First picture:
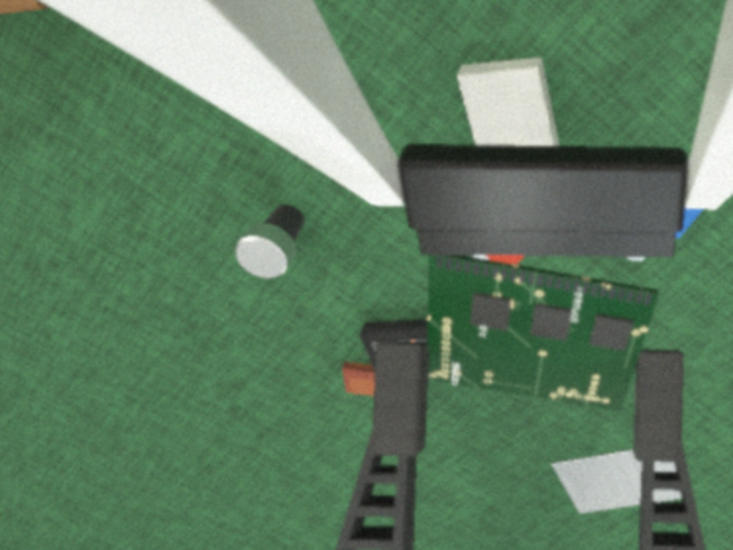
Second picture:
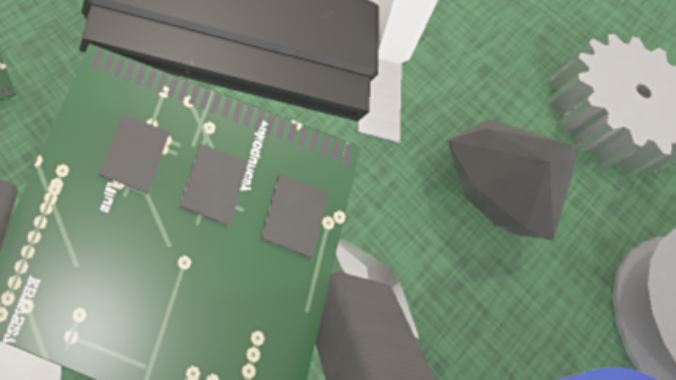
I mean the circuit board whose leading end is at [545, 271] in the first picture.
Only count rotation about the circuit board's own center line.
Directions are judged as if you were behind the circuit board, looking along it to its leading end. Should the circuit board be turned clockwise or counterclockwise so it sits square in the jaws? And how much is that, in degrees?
Clockwise, 5 deg
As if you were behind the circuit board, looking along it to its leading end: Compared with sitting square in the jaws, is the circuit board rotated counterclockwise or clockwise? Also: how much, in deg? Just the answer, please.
Counterclockwise, 5 deg
